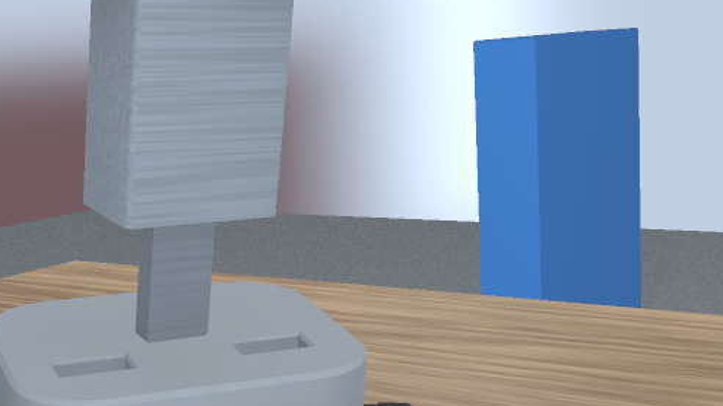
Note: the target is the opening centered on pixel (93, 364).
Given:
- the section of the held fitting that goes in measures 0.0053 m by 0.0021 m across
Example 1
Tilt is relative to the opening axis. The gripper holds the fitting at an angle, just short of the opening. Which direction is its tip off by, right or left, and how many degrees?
Left, 3 degrees
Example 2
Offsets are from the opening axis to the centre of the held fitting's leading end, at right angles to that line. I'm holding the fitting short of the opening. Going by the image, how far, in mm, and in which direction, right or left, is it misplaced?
6.2 mm, right
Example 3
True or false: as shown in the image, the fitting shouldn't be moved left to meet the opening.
False
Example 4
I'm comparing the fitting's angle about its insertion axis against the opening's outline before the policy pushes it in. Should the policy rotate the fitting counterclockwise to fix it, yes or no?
No.
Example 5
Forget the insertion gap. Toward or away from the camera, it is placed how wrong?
Too much toward the camera
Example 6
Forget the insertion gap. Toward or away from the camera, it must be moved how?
Away from the camera
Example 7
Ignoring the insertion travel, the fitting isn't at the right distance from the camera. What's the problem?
It's too close to the camera.
